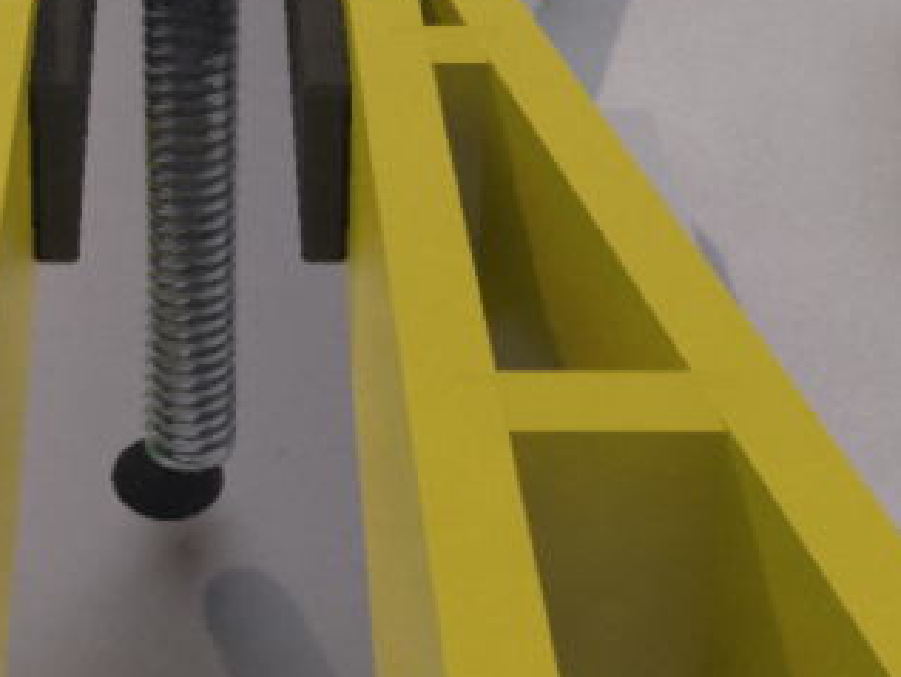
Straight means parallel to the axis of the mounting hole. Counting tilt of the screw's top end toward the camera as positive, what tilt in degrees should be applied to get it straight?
8°
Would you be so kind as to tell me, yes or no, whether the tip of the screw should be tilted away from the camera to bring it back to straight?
Yes
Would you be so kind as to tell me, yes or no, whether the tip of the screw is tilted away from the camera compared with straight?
No
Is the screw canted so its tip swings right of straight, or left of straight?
Right
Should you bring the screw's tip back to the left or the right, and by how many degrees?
The left, 2°
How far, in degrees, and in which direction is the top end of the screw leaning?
2° to the left
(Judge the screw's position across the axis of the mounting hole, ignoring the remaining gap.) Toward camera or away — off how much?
1.3 mm toward the camera.
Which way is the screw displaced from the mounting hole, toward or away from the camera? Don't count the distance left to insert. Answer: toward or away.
toward
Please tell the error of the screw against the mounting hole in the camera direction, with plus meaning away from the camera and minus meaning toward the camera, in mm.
-1.3 mm
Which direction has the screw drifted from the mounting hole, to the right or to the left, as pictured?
It has drifted to the right.
